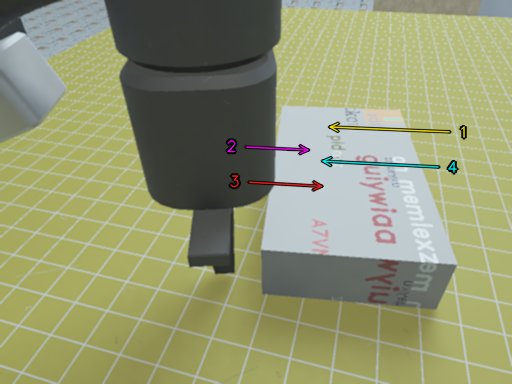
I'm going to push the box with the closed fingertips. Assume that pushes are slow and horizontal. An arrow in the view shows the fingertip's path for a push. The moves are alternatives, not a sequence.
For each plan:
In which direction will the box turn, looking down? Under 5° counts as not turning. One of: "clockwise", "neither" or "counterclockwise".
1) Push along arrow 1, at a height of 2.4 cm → counterclockwise
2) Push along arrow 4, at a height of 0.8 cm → counterclockwise
